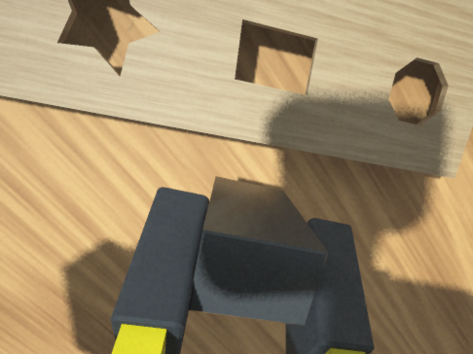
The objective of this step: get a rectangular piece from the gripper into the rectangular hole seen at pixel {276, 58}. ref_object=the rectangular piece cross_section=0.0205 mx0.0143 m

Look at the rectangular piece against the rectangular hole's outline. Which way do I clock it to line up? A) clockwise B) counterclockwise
B
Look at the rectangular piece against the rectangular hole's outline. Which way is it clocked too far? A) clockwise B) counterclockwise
A
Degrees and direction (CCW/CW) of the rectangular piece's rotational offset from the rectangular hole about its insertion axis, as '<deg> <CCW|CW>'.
3.3 CW
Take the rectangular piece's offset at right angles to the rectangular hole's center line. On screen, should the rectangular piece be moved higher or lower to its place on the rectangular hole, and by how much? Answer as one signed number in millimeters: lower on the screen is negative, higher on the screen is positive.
+40.4 mm
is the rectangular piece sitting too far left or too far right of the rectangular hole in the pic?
too far left
